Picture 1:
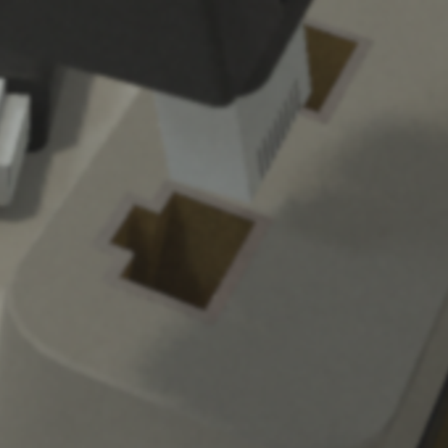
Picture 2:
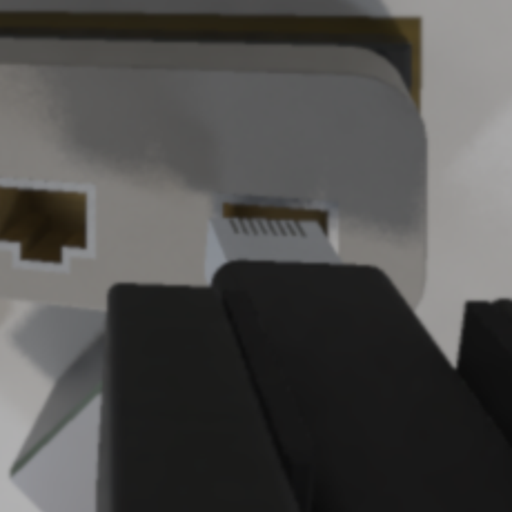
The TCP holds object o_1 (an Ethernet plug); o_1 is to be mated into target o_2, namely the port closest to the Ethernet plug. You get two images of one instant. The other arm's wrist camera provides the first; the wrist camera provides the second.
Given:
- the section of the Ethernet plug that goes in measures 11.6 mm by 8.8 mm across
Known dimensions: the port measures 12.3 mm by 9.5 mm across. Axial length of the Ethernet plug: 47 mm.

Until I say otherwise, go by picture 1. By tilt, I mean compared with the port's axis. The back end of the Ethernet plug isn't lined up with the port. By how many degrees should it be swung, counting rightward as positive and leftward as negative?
+14°
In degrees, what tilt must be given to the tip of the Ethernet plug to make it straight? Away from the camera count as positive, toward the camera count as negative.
-15°
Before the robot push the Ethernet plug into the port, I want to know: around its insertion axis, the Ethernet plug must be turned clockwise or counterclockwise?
Counterclockwise
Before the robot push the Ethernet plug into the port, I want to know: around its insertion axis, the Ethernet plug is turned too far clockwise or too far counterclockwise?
Too far clockwise
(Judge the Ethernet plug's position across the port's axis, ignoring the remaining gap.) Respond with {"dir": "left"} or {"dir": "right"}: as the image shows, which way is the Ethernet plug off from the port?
{"dir": "right"}
